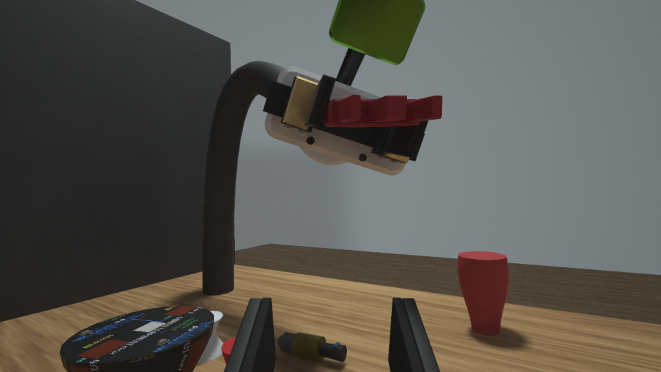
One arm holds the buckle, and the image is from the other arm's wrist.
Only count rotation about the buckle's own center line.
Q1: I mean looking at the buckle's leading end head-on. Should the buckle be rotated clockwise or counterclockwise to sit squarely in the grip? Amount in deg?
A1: Clockwise, 18.7°
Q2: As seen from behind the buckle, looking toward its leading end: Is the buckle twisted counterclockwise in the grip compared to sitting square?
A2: No
